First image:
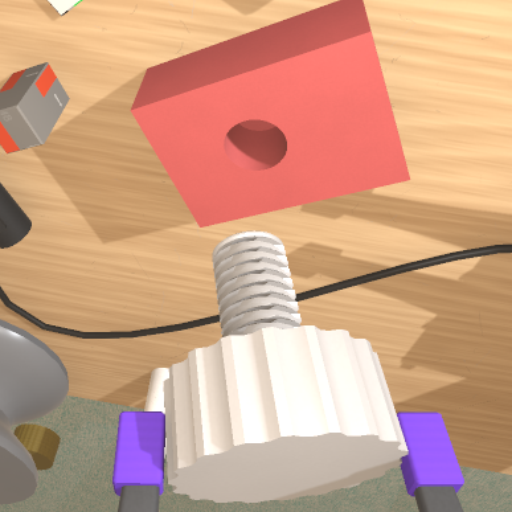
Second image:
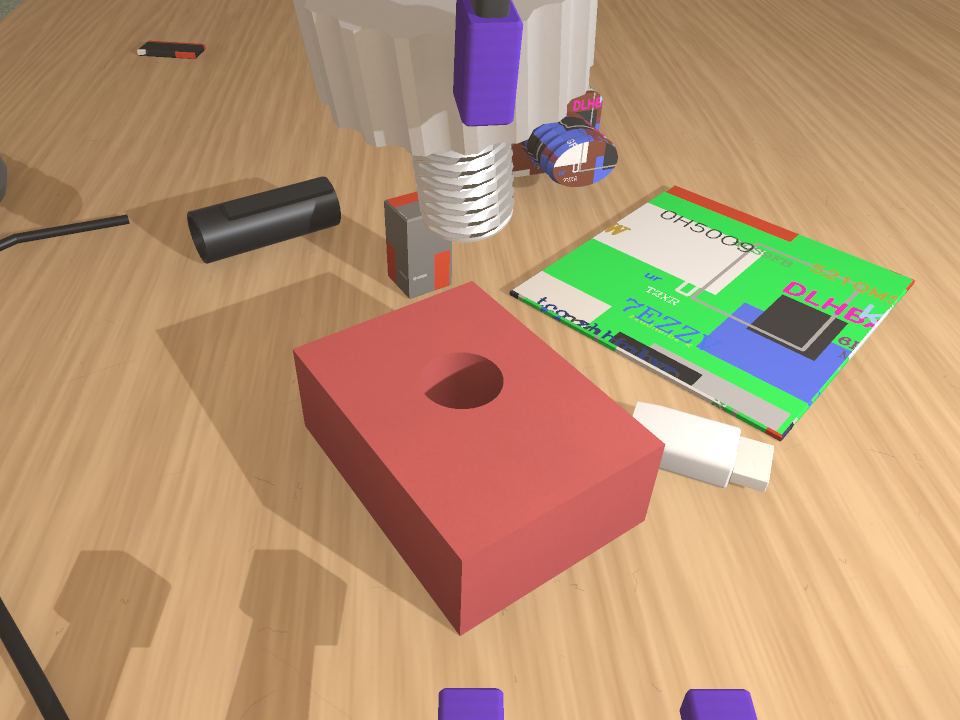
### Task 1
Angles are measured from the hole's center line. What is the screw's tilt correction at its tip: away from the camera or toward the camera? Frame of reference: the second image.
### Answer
The tip needs 13° toward the camera.
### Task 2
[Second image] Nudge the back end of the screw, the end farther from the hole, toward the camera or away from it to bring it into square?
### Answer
Away from it
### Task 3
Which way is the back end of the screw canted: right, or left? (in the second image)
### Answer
It's canted left.
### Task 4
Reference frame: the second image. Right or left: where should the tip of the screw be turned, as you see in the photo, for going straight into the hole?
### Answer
left
